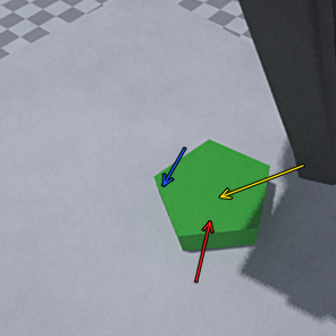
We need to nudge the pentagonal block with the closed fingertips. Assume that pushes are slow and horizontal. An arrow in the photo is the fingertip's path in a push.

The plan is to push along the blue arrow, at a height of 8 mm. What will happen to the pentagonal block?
It slides, and turns counterclockwise by about 20° (seen from above).
